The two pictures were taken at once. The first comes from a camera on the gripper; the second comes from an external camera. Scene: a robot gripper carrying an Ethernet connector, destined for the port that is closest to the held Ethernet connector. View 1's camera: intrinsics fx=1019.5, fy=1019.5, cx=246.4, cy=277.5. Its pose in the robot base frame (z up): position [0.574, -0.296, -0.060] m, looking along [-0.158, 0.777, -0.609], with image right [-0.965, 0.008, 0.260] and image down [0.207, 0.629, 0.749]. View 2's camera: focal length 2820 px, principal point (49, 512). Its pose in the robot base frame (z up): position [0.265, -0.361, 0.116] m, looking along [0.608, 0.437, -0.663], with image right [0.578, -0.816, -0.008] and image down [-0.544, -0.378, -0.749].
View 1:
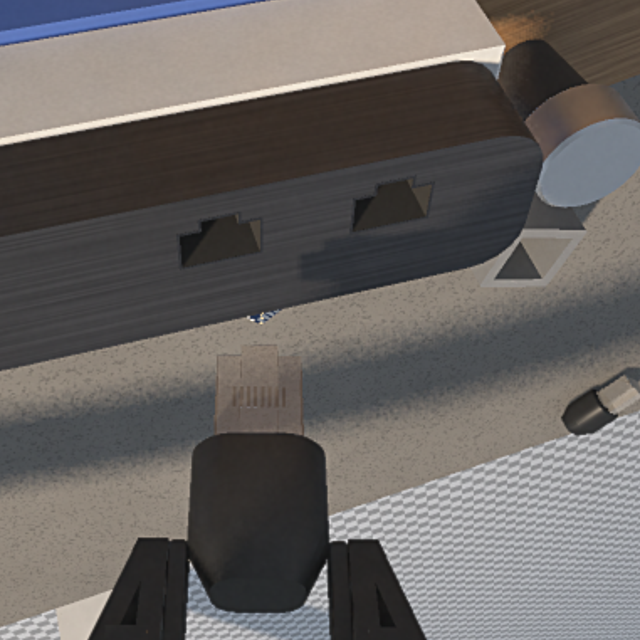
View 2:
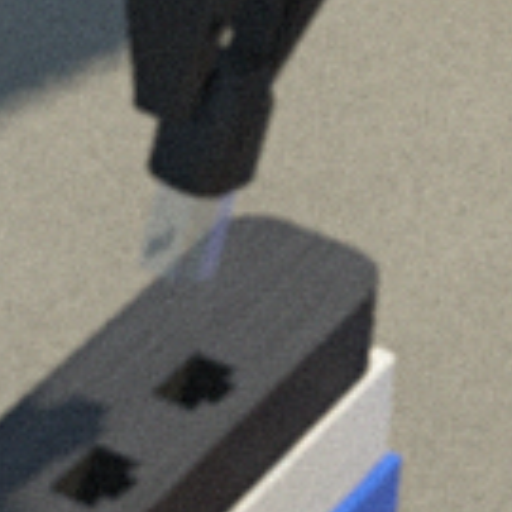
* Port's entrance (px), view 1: (220, 244)
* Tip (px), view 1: (259, 369)
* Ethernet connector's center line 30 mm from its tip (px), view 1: (258, 566)
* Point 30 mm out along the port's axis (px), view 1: (276, 410)
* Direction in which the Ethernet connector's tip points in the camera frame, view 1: [0.01, -0.72, 0.69]
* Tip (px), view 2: (174, 265)
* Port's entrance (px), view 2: (193, 381)
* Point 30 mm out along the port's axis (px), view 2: (198, 222)
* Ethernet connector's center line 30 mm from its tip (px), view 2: (224, 82)
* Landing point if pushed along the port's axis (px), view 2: (171, 373)
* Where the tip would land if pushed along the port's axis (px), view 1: (222, 260)
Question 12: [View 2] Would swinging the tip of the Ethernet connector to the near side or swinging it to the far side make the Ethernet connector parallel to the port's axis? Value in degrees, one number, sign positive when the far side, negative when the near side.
11
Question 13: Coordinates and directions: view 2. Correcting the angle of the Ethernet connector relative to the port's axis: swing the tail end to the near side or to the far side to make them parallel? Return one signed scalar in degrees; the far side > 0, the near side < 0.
-11
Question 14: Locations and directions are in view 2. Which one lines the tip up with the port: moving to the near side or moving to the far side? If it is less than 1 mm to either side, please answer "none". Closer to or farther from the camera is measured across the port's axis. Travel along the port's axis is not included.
Near side
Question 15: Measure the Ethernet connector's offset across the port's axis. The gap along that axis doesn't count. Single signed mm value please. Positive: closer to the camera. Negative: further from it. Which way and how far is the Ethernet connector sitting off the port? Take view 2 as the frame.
-1.9
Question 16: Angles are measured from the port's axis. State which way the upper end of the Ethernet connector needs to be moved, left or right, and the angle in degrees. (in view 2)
Left, 12 degrees
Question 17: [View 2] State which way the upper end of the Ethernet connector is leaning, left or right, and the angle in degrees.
Right, 12 degrees
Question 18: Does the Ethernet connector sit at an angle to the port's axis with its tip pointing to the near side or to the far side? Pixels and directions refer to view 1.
Far side
